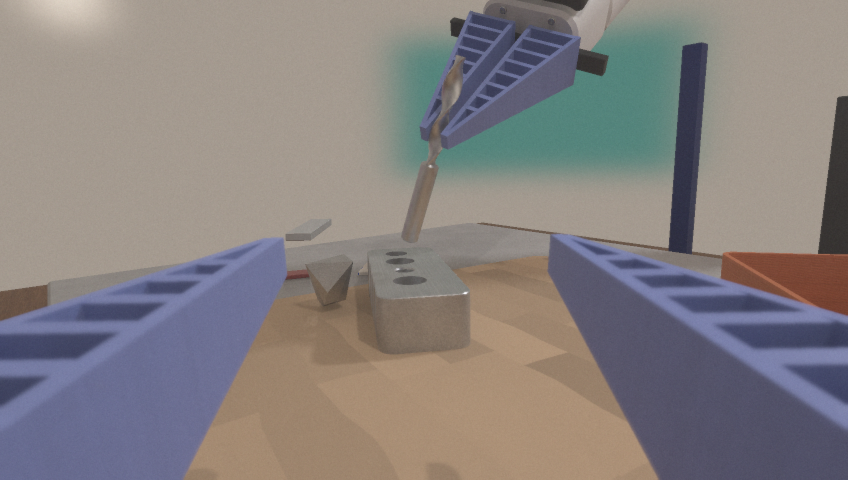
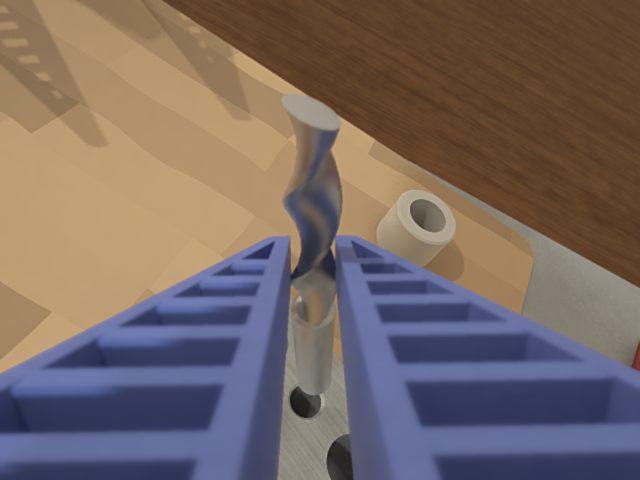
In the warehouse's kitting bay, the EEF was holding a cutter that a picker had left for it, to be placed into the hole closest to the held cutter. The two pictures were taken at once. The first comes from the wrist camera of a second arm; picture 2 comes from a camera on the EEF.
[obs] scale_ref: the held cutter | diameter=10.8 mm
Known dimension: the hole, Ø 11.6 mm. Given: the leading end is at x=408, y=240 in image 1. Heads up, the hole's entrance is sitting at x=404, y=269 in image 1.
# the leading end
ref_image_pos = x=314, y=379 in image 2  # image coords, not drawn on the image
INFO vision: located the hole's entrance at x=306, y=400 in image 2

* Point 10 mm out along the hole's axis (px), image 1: x=404, y=254
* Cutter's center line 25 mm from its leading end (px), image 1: x=419, y=202
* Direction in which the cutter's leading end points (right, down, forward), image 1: [-0.27, 0.90, 0.35]
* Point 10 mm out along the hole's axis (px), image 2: x=316, y=391
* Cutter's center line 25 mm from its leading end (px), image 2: x=313, y=347
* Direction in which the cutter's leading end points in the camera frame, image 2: [0.00, 0.57, 0.82]
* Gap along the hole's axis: 19.5 mm
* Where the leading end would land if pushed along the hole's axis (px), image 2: x=295, y=398
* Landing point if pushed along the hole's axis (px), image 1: x=409, y=270

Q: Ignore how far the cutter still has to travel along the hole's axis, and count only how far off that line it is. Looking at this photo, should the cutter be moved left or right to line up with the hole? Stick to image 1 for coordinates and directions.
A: It should be moved left.

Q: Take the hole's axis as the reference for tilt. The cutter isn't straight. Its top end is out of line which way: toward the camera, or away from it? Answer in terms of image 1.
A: toward

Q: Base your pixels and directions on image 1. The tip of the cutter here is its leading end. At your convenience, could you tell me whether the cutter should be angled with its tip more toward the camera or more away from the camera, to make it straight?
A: Toward

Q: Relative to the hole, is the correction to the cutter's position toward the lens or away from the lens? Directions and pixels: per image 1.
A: Away from the lens

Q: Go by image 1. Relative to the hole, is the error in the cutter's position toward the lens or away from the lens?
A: Toward the lens

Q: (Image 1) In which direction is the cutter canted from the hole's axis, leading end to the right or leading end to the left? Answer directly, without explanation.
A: Left

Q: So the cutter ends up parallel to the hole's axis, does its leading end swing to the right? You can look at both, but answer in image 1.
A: Yes
